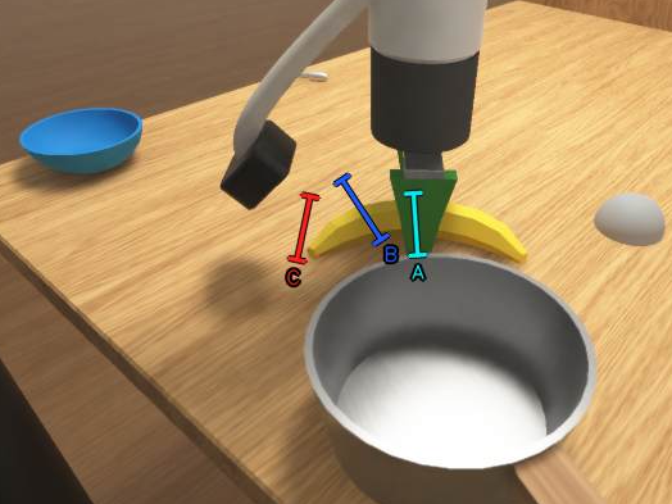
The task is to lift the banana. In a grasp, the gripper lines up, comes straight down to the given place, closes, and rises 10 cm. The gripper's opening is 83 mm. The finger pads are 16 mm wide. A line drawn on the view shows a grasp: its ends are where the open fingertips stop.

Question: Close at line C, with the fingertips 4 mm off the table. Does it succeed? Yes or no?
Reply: No
